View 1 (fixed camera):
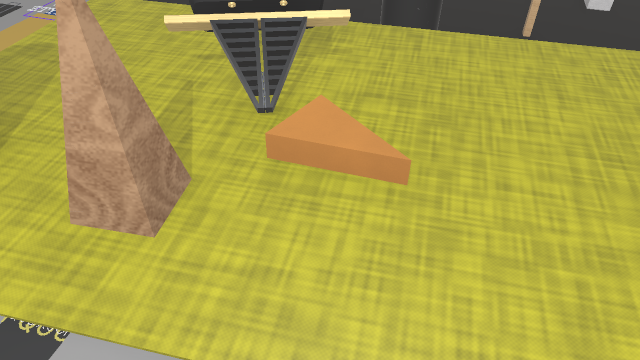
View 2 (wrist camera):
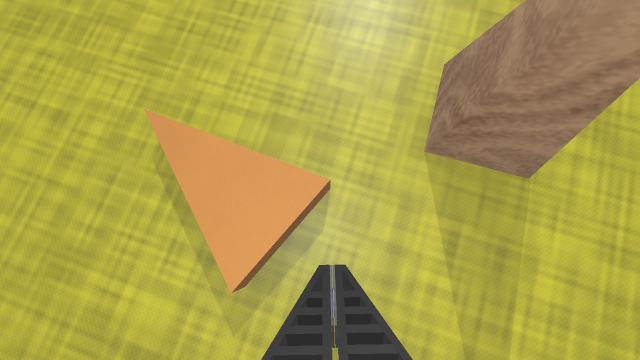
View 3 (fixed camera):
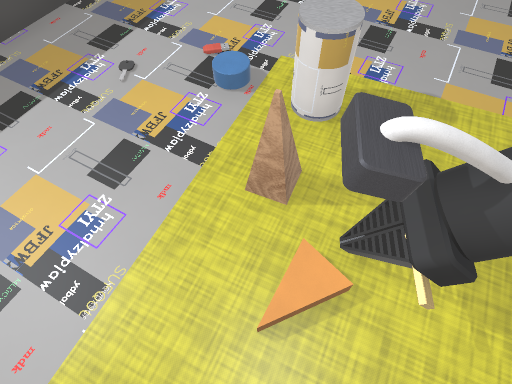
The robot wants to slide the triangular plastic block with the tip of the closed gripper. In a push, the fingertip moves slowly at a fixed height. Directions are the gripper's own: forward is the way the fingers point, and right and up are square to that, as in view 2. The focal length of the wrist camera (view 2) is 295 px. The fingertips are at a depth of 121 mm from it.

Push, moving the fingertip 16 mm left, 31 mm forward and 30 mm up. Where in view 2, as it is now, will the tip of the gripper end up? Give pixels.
(293, 176)

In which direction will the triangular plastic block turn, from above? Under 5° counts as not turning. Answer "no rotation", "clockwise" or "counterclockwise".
counterclockwise

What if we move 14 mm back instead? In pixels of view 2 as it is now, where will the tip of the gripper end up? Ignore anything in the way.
(333, 306)

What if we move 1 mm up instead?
(332, 275)
